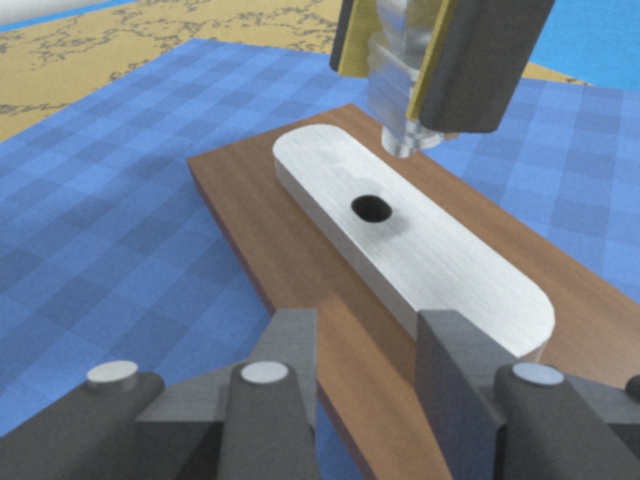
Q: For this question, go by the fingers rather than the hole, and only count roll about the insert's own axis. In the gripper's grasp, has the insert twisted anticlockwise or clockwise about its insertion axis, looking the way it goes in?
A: Clockwise
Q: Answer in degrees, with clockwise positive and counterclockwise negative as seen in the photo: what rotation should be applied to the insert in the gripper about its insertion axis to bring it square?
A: -7.1°
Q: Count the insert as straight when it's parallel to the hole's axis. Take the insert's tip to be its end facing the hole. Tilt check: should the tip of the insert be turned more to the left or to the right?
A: right
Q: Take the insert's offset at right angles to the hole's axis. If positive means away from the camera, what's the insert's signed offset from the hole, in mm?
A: +13 mm
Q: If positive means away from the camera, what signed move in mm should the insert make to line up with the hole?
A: -13 mm
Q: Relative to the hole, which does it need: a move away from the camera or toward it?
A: toward
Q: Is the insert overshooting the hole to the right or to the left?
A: right
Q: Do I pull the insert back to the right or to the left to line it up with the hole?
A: left
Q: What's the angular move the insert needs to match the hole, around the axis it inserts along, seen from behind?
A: 7.1 degrees counterclockwise
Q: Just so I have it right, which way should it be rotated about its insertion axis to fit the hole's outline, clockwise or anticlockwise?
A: Anticlockwise
